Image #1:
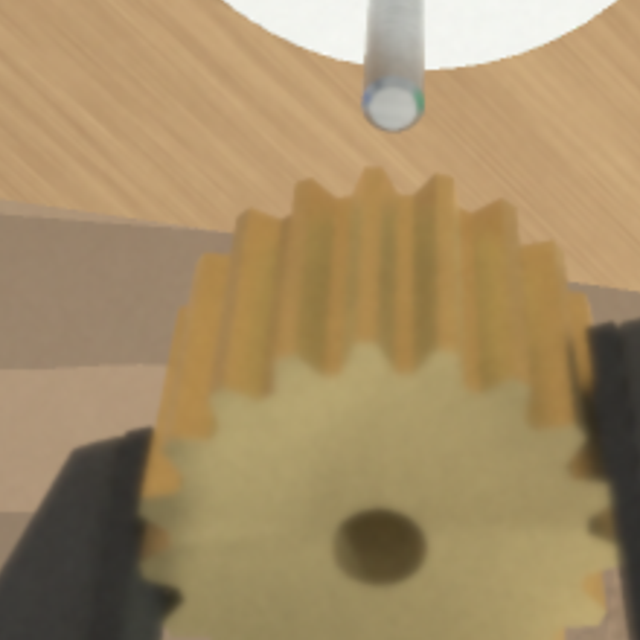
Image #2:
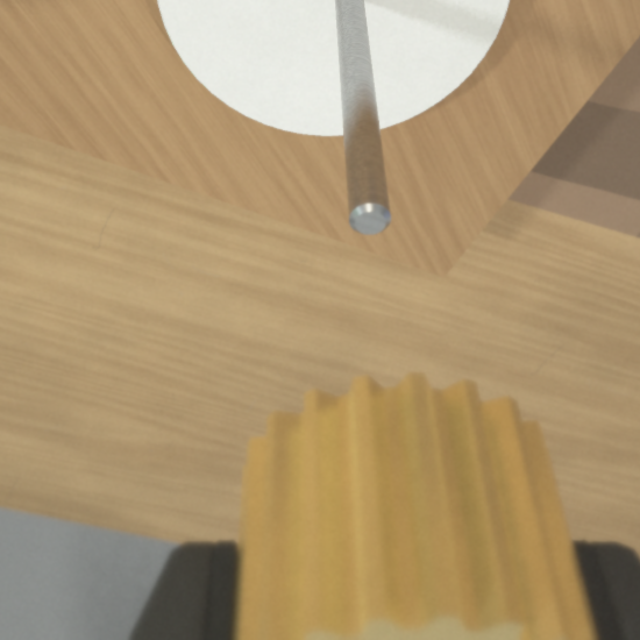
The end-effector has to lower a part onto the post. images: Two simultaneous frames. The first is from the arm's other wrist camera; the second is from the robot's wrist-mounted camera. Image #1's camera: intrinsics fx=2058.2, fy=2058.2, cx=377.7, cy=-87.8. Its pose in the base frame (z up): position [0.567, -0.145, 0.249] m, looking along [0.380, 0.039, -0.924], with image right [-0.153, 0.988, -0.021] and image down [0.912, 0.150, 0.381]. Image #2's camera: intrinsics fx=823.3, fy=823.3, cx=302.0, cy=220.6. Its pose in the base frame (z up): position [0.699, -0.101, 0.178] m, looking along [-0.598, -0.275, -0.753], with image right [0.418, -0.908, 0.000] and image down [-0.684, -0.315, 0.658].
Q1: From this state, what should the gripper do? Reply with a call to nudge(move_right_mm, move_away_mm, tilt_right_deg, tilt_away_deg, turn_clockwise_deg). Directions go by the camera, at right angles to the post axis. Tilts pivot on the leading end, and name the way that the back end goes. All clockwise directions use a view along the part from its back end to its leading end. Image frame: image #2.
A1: nudge(-0.1, 0.0, 0, 0, 0)
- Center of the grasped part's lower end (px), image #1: (384, 351)
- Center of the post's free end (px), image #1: (393, 108)
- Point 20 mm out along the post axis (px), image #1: (389, 241)
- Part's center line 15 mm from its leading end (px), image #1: (380, 501)
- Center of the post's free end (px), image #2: (370, 223)
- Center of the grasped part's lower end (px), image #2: (394, 467)
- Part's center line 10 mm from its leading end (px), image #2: (404, 577)
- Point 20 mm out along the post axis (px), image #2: (382, 352)
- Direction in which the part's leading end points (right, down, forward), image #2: [0.00, -0.66, 0.75]
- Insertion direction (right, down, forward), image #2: [0.00, -0.66, 0.75]
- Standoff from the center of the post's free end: 33 mm
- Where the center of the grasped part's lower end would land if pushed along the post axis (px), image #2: (371, 223)
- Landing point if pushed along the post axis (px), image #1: (392, 108)
